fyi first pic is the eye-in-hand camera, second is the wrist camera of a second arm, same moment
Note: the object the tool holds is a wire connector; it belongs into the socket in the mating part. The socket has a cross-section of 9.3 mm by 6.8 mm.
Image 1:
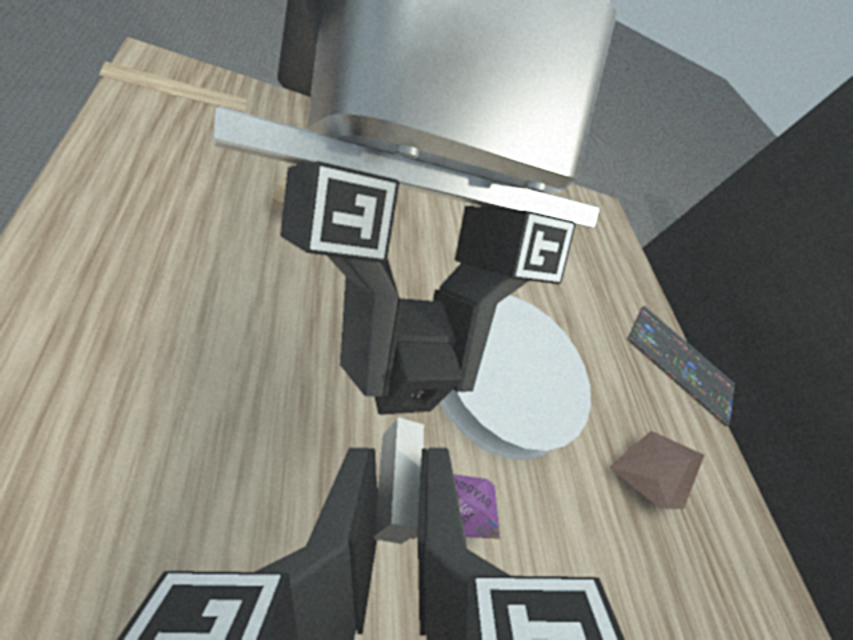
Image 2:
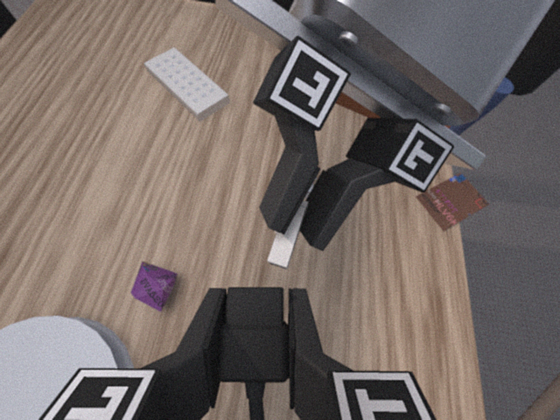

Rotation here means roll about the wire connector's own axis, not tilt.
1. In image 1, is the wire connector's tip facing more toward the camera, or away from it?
Away

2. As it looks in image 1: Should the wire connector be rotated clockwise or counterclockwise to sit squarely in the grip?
Counterclockwise

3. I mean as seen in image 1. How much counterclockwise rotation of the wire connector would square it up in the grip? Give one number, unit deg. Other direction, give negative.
29
